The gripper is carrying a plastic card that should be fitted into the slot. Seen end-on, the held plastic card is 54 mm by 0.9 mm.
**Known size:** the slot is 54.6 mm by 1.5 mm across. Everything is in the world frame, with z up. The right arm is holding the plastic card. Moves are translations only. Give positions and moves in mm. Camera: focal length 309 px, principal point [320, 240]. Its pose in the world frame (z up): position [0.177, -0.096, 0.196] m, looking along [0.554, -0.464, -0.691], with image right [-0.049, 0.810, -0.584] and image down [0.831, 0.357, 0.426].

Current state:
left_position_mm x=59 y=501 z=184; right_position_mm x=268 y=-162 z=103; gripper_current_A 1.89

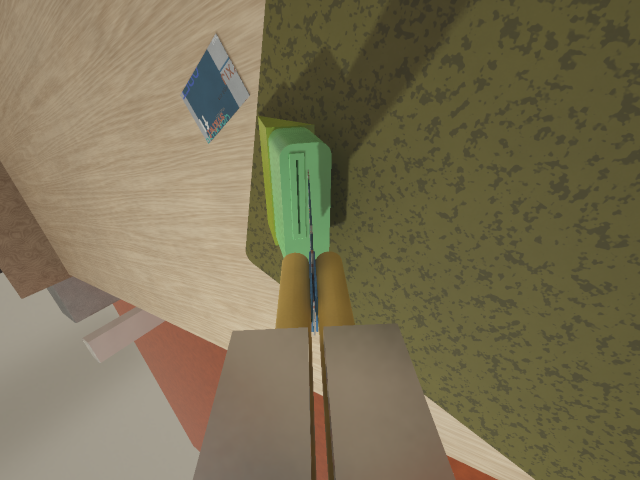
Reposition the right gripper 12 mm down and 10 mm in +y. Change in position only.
x=0 y=10 z=-12

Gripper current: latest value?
1.89 A

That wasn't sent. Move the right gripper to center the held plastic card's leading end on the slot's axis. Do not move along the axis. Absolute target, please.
x=264 y=-165 z=107
